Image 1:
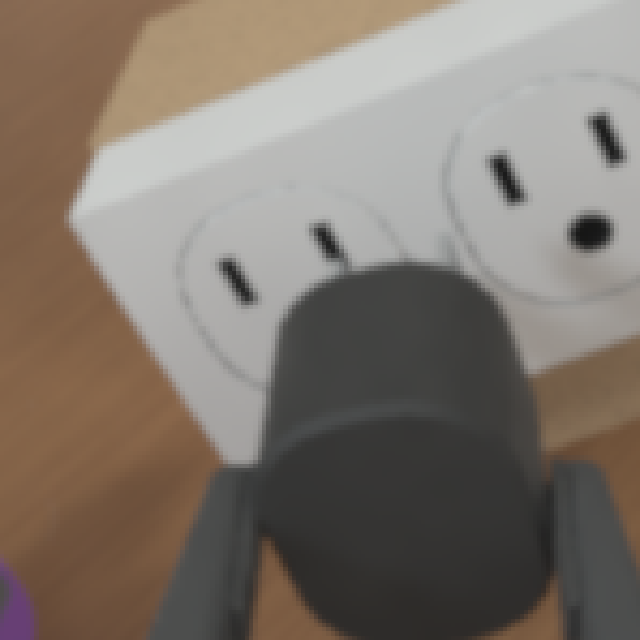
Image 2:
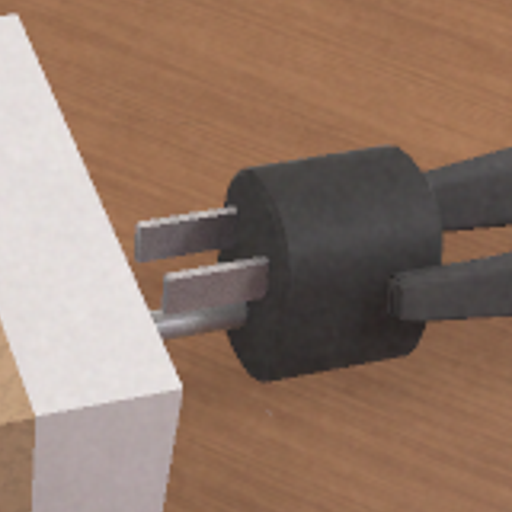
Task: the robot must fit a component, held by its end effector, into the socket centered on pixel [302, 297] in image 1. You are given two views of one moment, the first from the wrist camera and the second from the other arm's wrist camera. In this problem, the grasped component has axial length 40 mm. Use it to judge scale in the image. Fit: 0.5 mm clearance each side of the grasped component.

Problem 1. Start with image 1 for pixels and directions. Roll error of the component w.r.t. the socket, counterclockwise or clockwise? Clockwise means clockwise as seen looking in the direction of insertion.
Clockwise

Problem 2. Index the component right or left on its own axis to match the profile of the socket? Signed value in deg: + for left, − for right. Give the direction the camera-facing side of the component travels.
7

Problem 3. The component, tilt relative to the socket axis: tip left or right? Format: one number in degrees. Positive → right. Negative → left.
0

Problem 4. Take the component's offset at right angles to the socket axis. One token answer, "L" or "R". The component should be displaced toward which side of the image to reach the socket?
L

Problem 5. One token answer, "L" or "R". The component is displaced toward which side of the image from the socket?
R

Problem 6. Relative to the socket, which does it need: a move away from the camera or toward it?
away

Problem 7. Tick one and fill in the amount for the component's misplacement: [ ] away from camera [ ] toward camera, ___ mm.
Toward camera, 6.8 mm
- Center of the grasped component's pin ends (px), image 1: x=410, y=302
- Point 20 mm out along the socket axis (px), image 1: x=288, y=395
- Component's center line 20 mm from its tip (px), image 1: x=408, y=408
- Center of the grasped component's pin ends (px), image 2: x=147, y=296
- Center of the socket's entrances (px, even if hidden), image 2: x=116, y=377
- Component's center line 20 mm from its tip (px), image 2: x=273, y=274
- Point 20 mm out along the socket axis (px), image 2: x=250, y=352
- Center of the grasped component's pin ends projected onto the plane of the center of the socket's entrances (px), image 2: x=86, y=307
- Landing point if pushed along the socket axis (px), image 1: x=411, y=260
